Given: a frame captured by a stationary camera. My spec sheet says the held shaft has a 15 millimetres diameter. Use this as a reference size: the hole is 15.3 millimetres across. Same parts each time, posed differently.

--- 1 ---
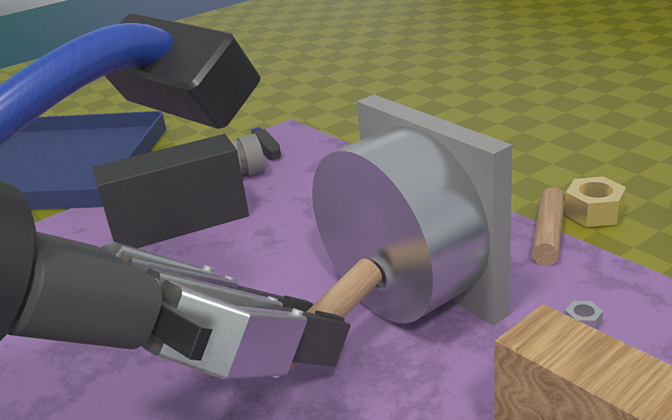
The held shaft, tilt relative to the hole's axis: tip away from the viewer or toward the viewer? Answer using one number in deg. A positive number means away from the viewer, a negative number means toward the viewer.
1
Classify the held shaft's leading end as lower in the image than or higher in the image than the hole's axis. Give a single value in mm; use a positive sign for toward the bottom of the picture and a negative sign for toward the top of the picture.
-3.9
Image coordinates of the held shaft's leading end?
x=370, y=270
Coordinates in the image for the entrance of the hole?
x=376, y=275
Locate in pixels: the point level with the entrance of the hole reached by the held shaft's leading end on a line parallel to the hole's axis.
x=375, y=267

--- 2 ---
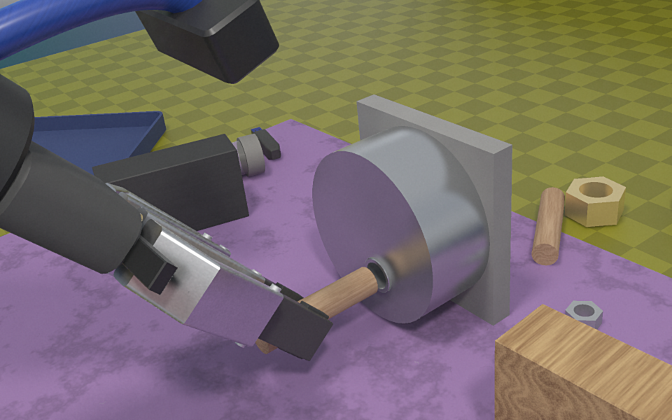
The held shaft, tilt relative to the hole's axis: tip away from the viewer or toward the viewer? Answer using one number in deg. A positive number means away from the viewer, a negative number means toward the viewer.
0
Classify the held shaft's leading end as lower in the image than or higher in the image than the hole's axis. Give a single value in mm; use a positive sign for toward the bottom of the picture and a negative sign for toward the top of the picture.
0.0
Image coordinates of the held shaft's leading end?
x=368, y=280
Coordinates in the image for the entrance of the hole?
x=376, y=275
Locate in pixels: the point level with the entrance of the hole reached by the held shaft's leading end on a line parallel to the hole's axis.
x=376, y=275

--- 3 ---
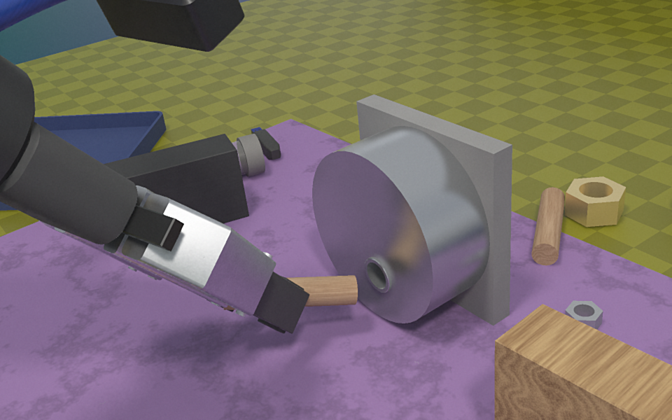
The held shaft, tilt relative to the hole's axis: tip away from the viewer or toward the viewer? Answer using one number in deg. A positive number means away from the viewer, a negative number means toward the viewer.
-15
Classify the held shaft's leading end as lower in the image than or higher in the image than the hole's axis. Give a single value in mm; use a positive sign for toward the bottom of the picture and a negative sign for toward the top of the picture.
1.0
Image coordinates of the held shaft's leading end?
x=354, y=290
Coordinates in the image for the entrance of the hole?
x=376, y=275
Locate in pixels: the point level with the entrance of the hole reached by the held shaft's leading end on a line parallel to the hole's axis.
x=374, y=279

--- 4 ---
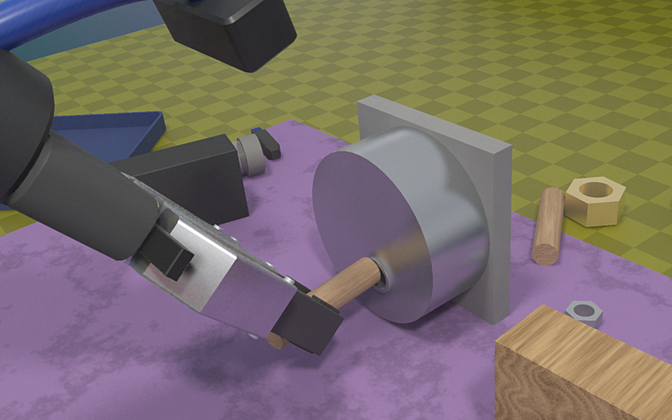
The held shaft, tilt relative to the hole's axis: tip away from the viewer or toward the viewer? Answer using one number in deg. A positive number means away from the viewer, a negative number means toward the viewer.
4
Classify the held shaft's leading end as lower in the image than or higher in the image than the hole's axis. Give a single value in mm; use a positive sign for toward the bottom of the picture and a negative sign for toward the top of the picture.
-4.2
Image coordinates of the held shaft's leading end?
x=370, y=270
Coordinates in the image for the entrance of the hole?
x=376, y=275
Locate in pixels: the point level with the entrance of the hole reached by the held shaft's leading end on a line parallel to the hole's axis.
x=371, y=269

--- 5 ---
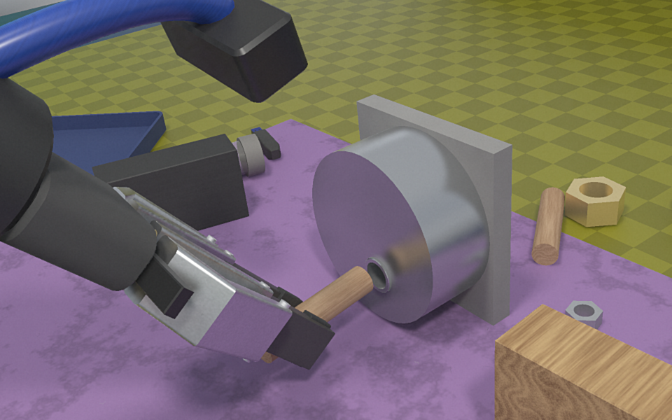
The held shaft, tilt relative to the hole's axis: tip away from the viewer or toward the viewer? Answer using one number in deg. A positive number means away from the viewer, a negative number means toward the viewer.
2
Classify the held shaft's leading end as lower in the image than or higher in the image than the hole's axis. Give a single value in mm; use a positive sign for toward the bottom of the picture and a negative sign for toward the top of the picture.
-1.9
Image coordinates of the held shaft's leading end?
x=362, y=278
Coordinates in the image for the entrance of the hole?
x=376, y=275
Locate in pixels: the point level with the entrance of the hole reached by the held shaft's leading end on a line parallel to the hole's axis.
x=375, y=272

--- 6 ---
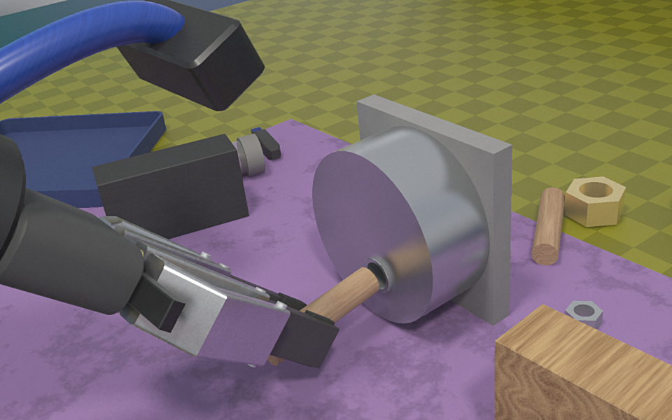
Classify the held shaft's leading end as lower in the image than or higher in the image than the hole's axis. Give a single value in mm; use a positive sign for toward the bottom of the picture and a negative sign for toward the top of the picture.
0.0
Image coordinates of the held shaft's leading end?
x=369, y=279
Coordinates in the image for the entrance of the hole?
x=376, y=275
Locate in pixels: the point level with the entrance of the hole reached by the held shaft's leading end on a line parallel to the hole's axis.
x=376, y=275

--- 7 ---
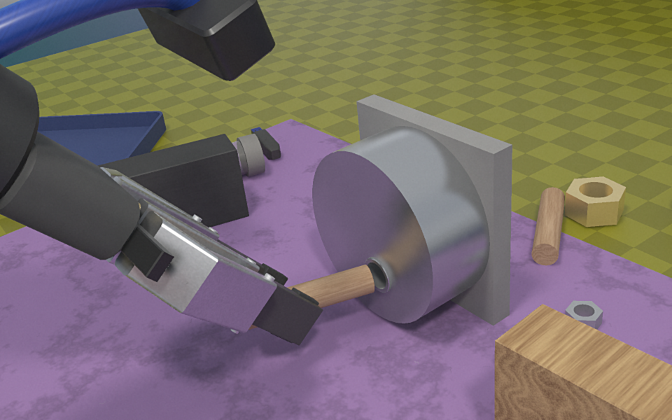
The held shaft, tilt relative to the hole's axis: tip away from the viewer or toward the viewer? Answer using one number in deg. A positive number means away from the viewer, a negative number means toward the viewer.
-14
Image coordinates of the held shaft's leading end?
x=369, y=278
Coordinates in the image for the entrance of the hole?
x=376, y=275
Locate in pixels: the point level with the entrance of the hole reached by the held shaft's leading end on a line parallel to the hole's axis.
x=373, y=275

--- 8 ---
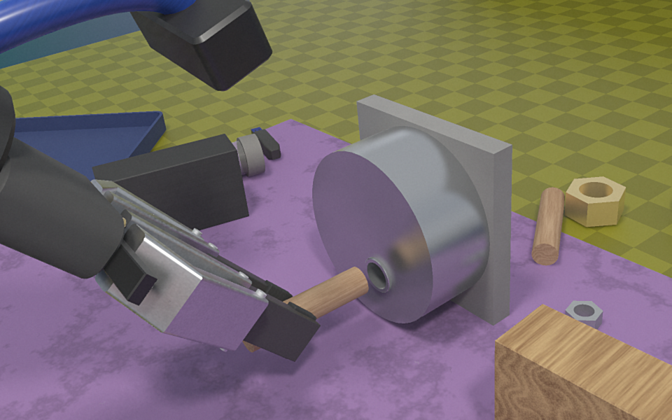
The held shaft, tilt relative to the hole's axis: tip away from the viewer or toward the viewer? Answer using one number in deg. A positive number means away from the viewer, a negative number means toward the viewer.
-2
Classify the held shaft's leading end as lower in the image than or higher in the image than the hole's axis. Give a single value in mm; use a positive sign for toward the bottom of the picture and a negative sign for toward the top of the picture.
-2.1
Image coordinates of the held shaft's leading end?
x=359, y=280
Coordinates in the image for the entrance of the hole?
x=376, y=275
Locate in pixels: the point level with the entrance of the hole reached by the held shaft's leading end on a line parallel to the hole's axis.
x=376, y=271
